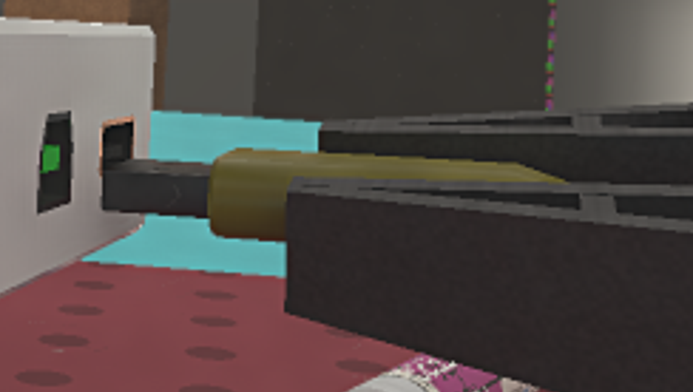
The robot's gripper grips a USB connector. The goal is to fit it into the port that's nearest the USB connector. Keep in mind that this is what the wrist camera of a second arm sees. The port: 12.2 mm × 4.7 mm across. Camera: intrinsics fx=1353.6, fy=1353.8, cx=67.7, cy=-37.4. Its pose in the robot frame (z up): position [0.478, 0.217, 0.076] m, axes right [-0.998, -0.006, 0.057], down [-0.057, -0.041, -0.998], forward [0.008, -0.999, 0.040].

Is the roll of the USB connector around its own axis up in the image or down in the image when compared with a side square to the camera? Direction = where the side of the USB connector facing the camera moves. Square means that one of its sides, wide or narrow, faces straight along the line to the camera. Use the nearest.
Down

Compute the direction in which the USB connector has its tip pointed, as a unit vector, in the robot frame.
[0.95, -0.31, -0.03]

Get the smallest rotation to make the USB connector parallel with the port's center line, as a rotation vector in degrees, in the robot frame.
[0, -2, 0]

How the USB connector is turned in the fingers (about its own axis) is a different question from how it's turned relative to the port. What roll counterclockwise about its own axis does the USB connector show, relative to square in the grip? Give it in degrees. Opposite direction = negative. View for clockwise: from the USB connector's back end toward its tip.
-12

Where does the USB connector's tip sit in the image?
(116, 183)

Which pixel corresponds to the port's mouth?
(117, 145)

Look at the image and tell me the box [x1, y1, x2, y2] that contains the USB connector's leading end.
[100, 157, 132, 211]

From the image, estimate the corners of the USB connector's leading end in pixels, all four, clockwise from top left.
(101, 169), (132, 157), (131, 197), (100, 211)

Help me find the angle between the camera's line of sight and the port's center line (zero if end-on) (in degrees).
74°

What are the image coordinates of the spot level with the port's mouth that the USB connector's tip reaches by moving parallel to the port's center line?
(115, 183)

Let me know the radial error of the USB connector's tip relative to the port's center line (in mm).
4.2 mm
